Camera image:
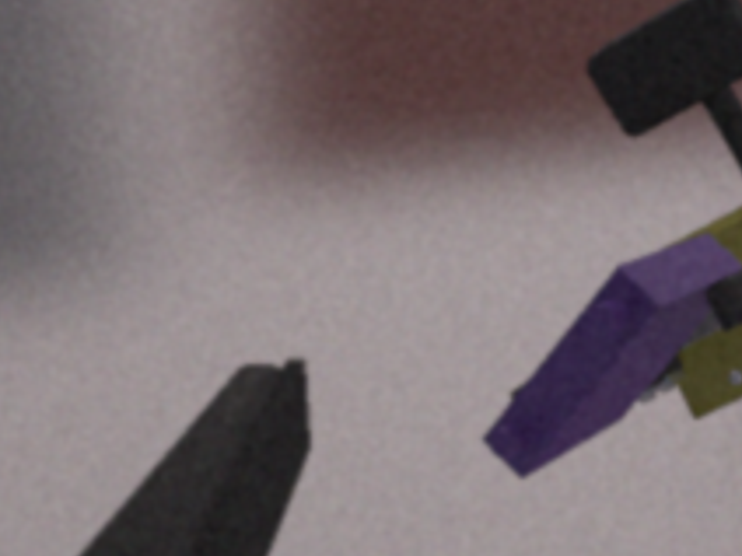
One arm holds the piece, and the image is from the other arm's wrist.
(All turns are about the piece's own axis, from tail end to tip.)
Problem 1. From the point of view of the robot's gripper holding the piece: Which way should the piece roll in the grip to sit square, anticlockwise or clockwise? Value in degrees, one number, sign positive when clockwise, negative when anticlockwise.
-22
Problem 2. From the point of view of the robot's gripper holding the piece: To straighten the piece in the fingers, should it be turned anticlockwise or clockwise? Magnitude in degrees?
Anticlockwise, 22°
